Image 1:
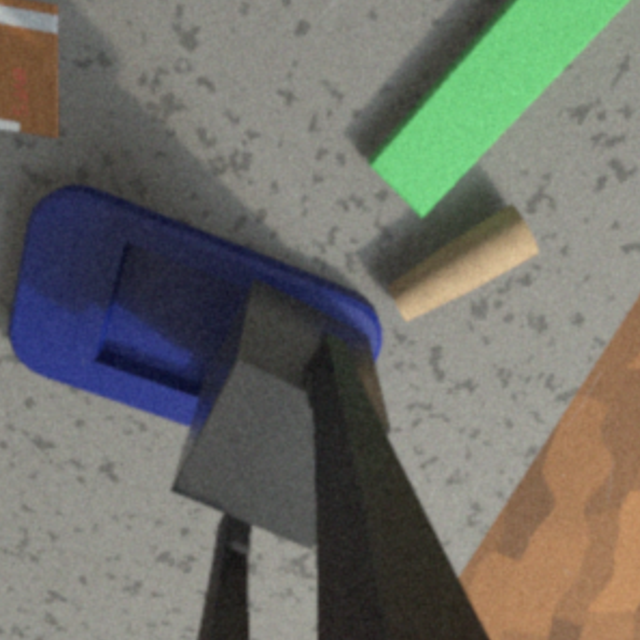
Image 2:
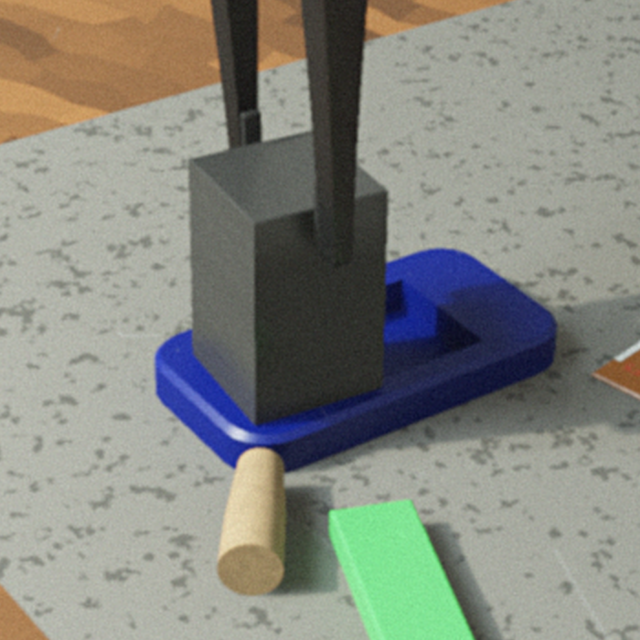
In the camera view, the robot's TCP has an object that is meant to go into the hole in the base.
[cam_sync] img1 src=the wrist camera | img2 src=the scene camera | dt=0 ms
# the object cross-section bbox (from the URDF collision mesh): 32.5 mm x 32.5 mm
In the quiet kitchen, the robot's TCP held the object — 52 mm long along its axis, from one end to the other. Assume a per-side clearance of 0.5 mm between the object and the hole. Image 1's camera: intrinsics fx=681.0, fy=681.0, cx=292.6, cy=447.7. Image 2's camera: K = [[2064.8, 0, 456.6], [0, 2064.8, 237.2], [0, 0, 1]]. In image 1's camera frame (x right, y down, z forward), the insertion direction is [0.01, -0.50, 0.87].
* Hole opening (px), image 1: [172, 327]
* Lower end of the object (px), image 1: [283, 359]
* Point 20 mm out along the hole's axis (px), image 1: [157, 357]
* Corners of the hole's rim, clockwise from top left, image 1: [125, 241], [255, 291], [214, 403], [93, 361]
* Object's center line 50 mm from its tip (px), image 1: [277, 457]
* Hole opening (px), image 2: [386, 329]
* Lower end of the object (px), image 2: [286, 371]
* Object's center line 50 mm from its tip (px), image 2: [287, 182]
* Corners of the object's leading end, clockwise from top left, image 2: [192, 355], [315, 320], [382, 388], [255, 427]
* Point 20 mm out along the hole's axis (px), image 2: [388, 258]
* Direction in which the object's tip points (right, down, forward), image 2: [-0.05, 0.86, 0.50]
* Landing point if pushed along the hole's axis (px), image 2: [286, 372]
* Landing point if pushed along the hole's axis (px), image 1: [283, 359]
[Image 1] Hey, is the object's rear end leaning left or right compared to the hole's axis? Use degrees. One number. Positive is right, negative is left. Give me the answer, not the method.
0.0
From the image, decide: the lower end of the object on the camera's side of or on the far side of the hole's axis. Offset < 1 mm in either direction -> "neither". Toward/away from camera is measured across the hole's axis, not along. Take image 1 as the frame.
neither
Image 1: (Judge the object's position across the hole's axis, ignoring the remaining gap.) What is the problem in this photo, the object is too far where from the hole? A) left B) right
B
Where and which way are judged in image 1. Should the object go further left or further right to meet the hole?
left
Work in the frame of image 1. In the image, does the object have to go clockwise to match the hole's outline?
No.
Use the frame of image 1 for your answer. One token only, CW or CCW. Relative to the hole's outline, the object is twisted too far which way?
CW
